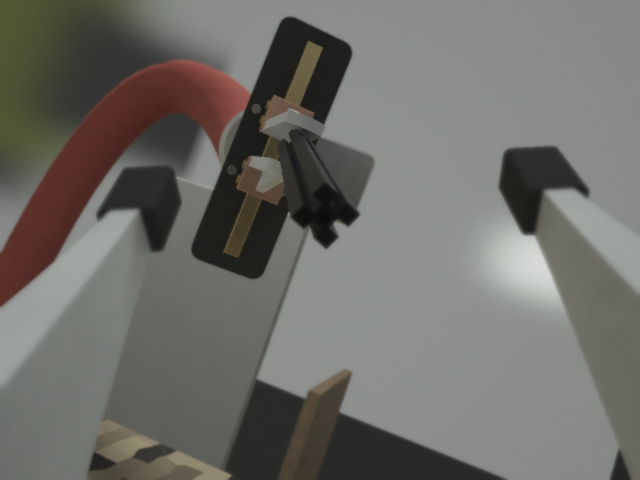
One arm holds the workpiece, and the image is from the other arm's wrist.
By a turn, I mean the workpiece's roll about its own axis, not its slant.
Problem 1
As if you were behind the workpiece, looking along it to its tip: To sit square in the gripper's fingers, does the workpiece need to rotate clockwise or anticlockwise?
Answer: Clockwise
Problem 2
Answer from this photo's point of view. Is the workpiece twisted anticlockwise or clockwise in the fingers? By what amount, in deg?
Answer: Clockwise, 20 degrees
